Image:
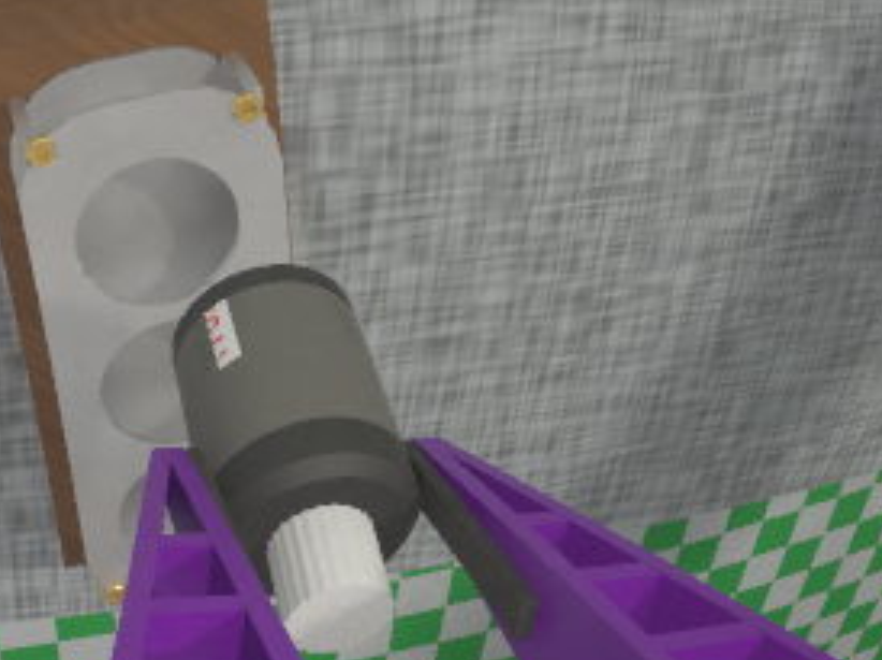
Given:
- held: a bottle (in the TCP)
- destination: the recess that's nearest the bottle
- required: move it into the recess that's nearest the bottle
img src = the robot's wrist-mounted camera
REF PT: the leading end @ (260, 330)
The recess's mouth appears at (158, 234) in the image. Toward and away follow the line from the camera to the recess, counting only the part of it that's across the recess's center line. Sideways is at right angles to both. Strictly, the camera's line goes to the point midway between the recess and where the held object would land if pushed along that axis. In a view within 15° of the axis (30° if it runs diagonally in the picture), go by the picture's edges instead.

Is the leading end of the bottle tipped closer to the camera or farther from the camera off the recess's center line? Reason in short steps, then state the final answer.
If it were straight, the bottle would be seen about 39° from end-on
It's seen about 44° from end-on
Its tail end leans 44 - 39 = 5° farther from the camera, so its leading end points closer to the camera
Answer: closer

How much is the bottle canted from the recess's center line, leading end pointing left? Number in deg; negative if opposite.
-4

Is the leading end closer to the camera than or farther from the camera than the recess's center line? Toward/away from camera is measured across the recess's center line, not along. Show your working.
Leading end at (260, 330), recess at (158, 234)
Gap along the axis ≈ 43.1 mm
Pushed straight in, it lands at (197, 188)
Its miss has a component of 27.0 px closer to the camera
Scale that way ≈ 4.79 px/mm
Offset = 27.0 / 4.79 = 5.6 mm
Answer: closer
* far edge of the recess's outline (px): (185, 298)
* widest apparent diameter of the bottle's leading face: 158 px
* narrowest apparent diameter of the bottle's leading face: 116 px
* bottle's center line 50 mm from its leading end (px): (337, 611)
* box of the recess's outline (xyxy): [75, 158, 240, 305]
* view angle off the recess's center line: 33 degrees
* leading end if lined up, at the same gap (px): (212, 382)
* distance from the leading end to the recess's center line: 11.2 mm
